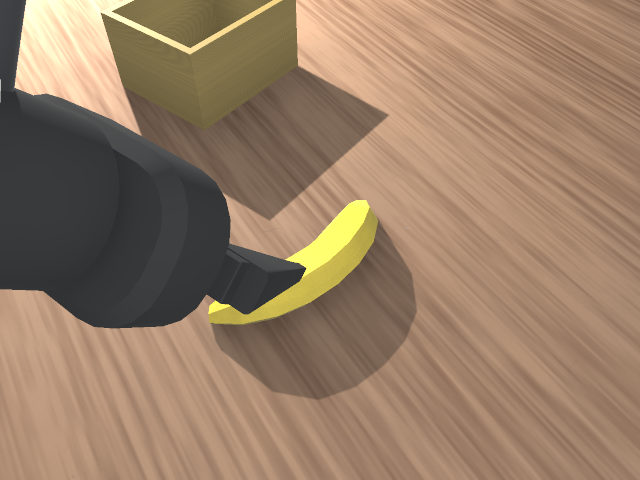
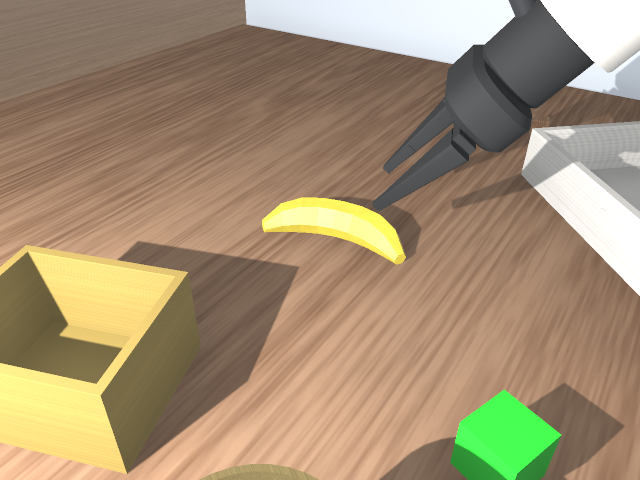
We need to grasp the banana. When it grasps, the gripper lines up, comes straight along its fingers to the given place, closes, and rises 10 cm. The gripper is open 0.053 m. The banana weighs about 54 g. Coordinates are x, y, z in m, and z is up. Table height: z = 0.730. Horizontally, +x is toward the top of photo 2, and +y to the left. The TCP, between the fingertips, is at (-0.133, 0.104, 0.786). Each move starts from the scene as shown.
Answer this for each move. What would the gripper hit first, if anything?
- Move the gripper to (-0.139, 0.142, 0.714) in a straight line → The banana
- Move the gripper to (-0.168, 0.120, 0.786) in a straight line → Nothing
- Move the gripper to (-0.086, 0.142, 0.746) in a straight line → The banana
